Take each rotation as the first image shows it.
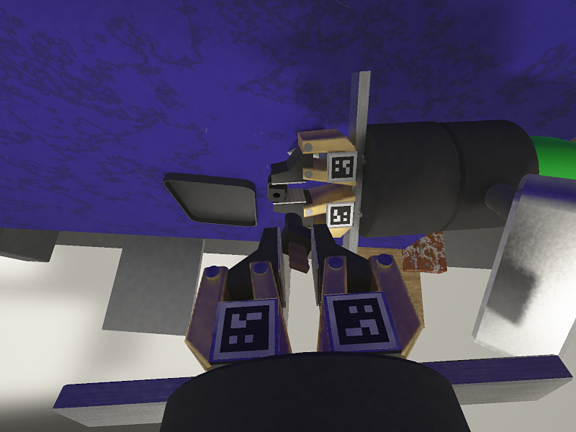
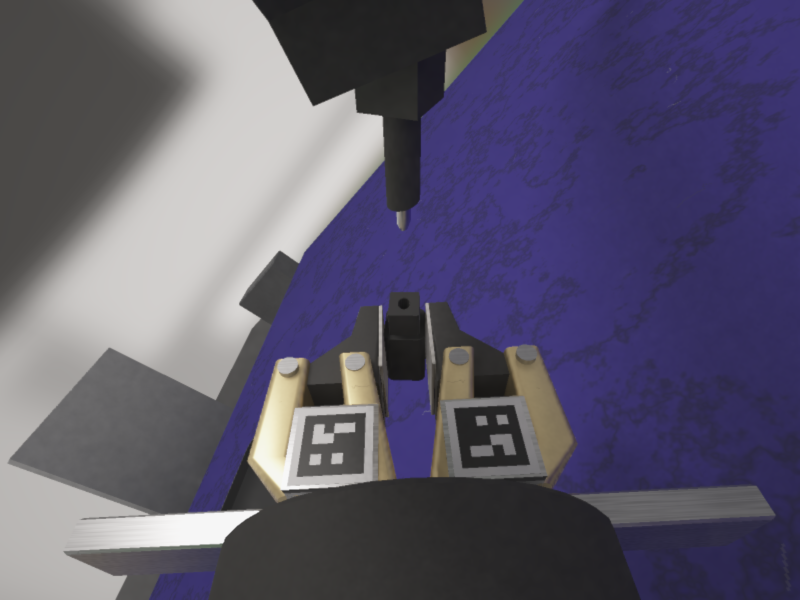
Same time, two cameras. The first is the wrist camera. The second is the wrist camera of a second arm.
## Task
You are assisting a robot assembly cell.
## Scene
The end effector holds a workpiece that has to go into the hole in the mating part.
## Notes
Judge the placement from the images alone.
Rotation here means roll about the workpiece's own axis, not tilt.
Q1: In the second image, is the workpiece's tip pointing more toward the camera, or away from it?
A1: away

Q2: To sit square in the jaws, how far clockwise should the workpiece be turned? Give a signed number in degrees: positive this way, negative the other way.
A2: -28
